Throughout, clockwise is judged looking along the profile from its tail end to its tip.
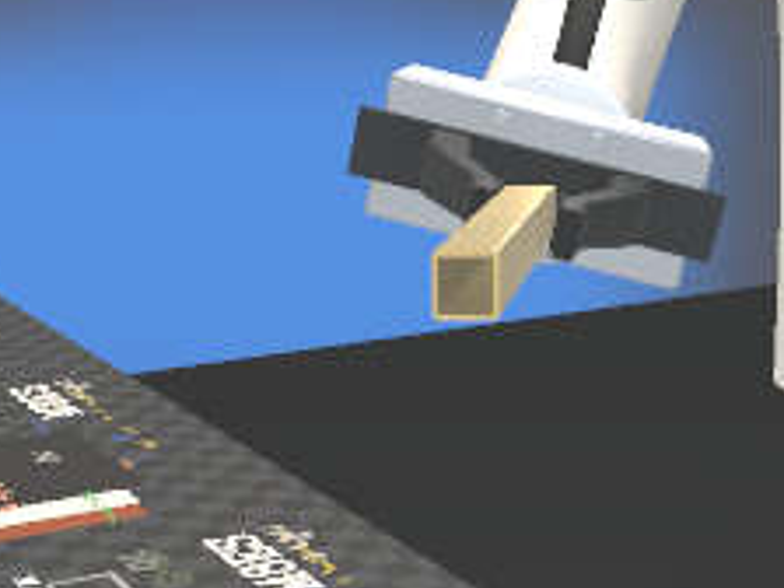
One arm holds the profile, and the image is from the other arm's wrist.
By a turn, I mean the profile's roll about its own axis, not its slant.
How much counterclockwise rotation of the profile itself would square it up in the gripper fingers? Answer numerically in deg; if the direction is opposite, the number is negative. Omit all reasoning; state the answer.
14.0

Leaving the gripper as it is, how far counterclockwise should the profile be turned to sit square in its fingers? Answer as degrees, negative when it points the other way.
14.0
